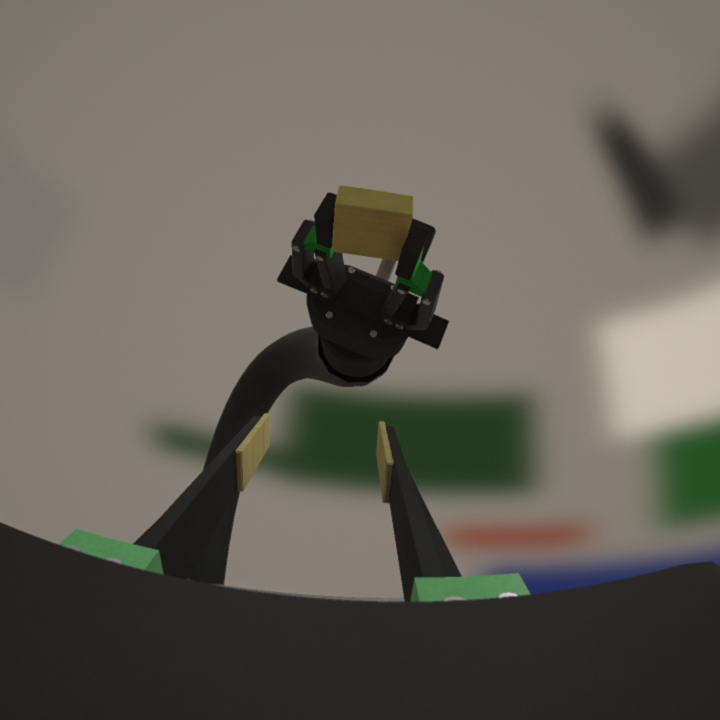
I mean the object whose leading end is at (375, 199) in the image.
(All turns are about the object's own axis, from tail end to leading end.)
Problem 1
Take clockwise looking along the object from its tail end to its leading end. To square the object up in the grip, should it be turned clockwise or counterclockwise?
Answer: counterclockwise
